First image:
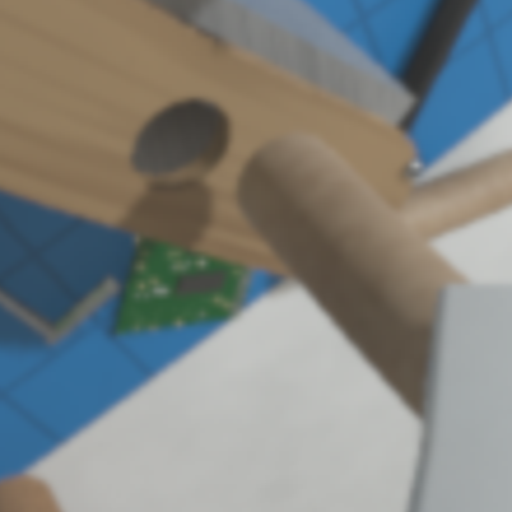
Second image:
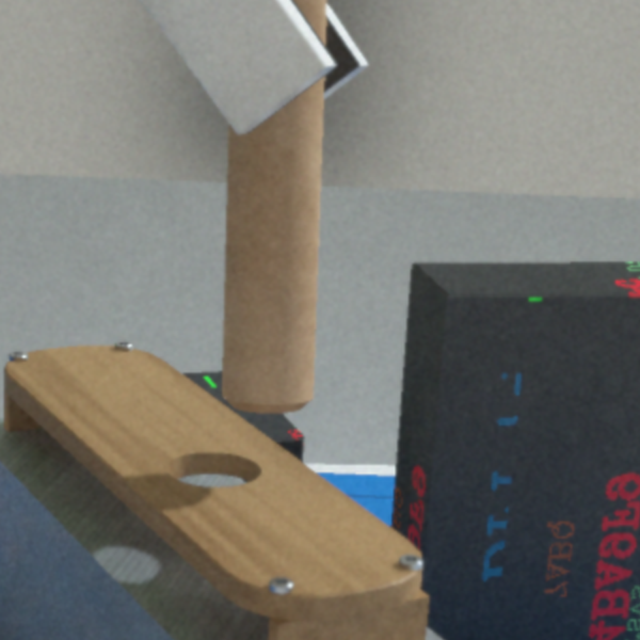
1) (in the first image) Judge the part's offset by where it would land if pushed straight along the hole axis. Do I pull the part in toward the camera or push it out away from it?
Pull it in toward the camera, 4.4 mm.

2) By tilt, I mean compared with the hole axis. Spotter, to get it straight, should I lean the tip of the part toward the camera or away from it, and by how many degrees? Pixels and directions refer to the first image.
Toward the camera, 9°

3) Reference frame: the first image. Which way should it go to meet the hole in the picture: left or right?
Left

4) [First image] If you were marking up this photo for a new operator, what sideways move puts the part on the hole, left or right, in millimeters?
Left, 8.8 mm

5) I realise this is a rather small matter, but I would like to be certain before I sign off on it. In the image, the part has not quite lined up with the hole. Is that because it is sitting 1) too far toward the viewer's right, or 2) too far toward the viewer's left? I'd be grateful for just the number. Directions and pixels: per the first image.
1
